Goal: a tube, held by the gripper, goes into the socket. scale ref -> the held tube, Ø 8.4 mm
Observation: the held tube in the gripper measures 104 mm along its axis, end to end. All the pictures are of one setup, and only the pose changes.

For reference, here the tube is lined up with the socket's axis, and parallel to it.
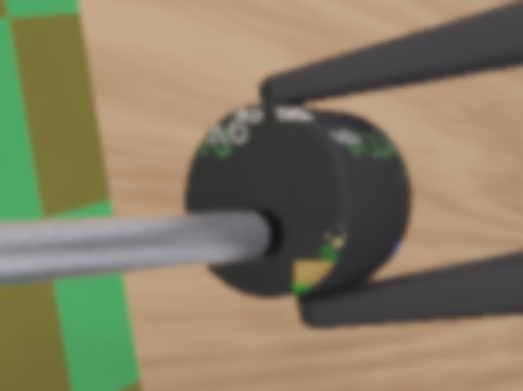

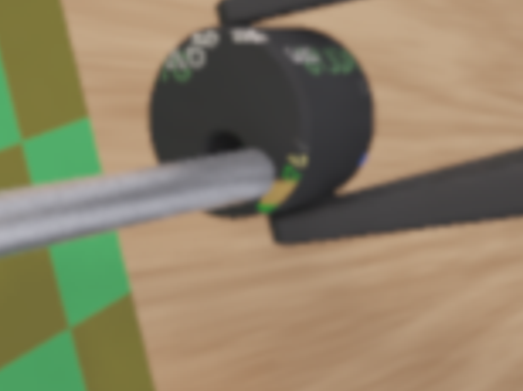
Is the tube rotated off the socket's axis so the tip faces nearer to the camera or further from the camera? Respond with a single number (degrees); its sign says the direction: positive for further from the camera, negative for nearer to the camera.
-1
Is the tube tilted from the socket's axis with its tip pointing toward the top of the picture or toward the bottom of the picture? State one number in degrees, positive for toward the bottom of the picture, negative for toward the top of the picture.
0
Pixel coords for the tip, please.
[253, 174]
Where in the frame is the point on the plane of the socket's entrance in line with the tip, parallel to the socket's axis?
[264, 172]
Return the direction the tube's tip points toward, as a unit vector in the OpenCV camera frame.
[0.47, -0.12, 0.87]
